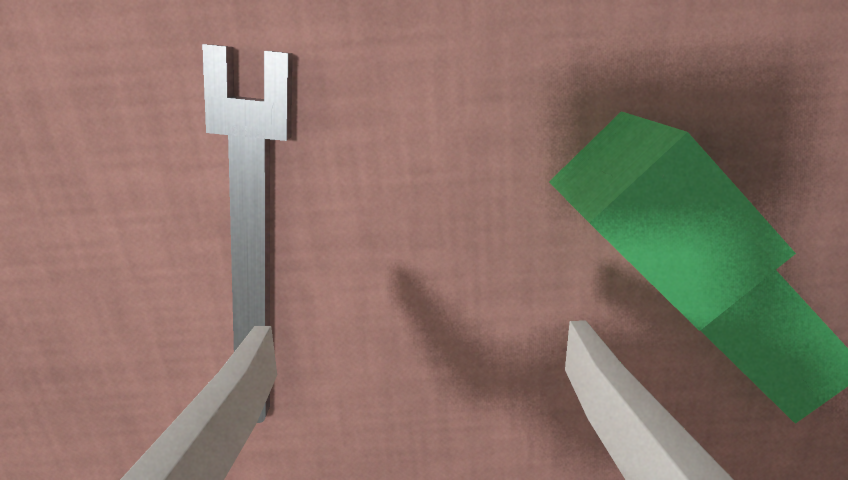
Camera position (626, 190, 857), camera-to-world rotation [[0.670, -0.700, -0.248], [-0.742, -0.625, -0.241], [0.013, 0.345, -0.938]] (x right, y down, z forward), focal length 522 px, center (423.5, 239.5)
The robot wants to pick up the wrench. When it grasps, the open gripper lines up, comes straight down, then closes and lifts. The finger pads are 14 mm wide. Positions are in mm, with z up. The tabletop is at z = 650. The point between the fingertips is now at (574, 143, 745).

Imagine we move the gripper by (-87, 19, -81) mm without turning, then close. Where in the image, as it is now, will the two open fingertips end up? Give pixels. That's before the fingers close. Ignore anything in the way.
(165, 353) and (336, 350)

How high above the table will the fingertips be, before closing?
13 mm

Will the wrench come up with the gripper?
No.
